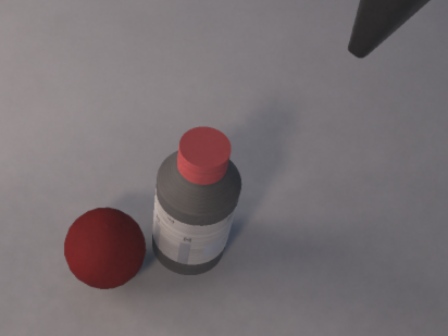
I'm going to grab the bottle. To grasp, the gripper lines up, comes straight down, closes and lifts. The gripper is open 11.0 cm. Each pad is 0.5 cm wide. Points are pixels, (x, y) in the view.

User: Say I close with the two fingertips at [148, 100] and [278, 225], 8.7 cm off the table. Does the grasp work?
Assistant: Yes
